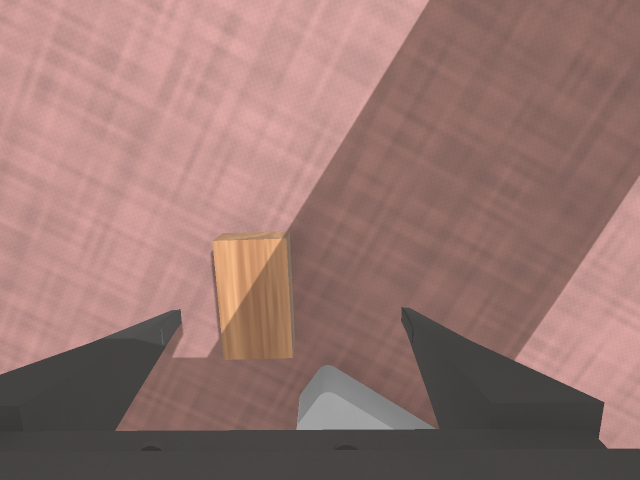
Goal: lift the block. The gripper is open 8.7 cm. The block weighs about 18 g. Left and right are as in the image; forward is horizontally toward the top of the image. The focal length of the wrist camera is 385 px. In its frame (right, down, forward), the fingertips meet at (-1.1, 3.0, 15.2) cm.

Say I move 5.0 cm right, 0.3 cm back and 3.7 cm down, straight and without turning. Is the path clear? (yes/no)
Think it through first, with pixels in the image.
Path of the gripper's tip: (290, 315) to (399, 289)
Height above the table: 3.5 cm to -0.2 cm
After 3.1 cm, a finger hits the block at (251, 296).
Answer: no
